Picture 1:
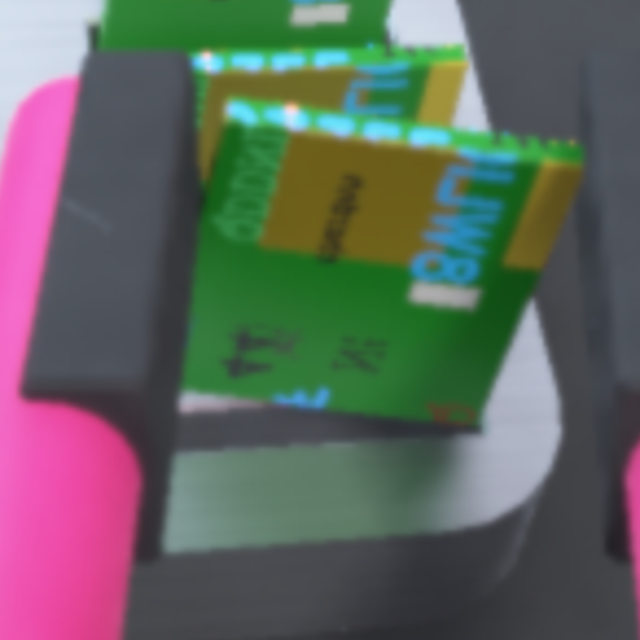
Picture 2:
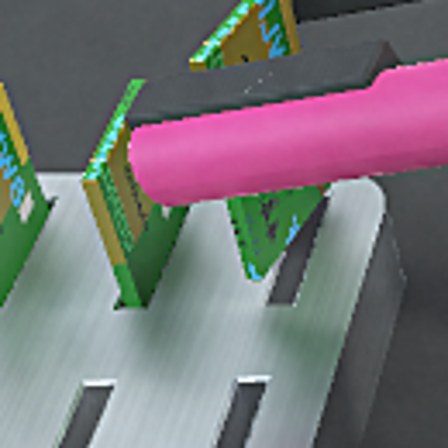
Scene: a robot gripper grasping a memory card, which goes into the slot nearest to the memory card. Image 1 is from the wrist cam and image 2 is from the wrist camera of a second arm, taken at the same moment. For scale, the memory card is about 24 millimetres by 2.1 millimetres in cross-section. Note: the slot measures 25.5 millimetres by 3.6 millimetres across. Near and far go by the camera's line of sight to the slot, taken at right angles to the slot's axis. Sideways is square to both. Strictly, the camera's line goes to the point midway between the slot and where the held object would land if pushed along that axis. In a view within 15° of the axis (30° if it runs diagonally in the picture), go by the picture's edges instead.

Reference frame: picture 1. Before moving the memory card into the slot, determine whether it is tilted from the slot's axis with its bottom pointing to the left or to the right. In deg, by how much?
2° left
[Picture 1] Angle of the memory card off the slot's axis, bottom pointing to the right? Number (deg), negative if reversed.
-2
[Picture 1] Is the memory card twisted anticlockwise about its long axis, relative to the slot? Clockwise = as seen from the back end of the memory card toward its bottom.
no
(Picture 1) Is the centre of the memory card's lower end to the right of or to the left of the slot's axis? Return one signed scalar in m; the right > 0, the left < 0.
-0.0001
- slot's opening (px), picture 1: (315,420)
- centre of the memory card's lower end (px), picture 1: (319,397)
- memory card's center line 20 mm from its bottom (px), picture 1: (372,239)
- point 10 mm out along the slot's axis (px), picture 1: (335,344)
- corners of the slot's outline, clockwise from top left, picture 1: (143,410), (474,389), (484,429), (149,451)
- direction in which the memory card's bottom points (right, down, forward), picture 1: [-0.21, 0.64, 0.74]
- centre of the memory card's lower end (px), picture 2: (291,231)
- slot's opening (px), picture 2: (298,246)
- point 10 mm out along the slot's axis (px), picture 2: (280,184)
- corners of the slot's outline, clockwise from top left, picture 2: (304,193), (329,192), (292,303), (264,303)
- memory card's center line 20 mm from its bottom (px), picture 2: (258,99)
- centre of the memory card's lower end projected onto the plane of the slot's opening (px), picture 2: (295,246)
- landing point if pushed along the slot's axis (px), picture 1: (315,415)
